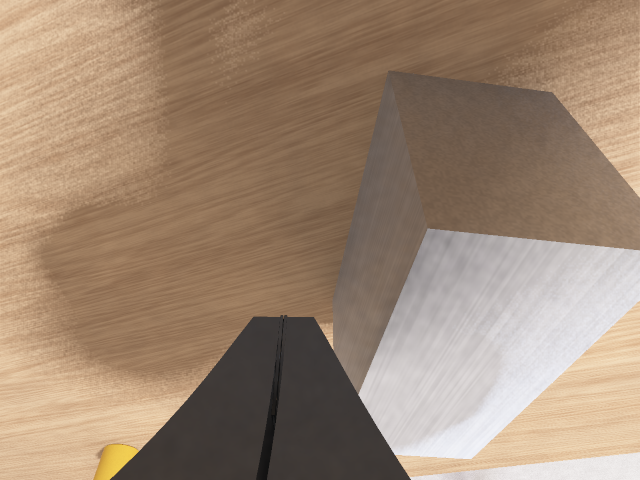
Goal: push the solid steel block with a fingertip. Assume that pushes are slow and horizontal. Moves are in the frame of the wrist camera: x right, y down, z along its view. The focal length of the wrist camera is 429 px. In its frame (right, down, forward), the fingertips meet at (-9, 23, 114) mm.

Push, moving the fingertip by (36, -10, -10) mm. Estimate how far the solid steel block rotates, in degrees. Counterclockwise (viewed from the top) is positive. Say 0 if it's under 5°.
-27

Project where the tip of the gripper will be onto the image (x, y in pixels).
(430, 292)

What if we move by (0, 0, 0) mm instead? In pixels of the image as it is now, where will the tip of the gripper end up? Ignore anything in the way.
(284, 323)
